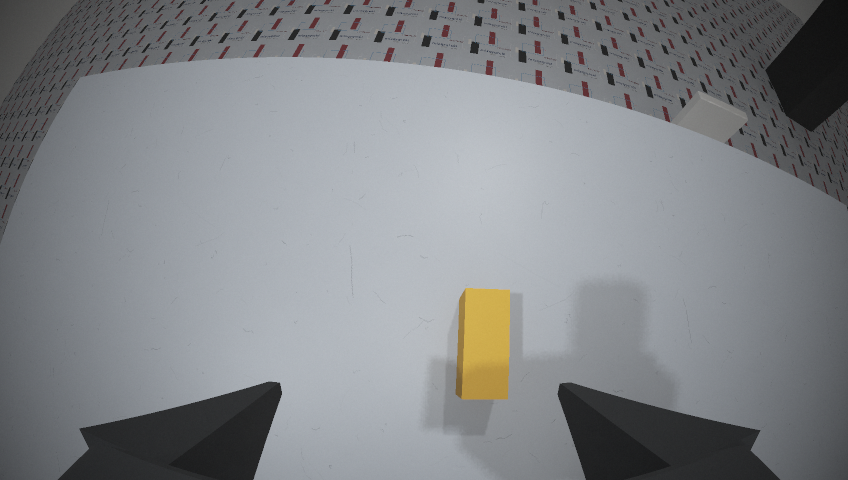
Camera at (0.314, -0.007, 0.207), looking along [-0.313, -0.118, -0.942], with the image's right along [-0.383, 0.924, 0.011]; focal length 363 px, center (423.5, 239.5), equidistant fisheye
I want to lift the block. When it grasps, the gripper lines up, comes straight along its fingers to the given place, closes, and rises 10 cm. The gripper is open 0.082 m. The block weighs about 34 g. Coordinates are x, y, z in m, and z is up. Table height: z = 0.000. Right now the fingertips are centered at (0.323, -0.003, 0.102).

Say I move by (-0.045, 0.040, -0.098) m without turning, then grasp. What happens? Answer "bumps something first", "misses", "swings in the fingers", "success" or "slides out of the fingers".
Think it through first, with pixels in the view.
Open fingertips: (443, 333) and (580, 327)
Their height above the table: 0.004 m
Way in: clear.
The fingers overlap it by 0.031 m from their tips.
Width at the pads: 0.022 m
Once gripped, the pads press on it head-on.
Weight: about 34 g
Center of mass: (481, 345)
The pads can hold that.
Answer: success
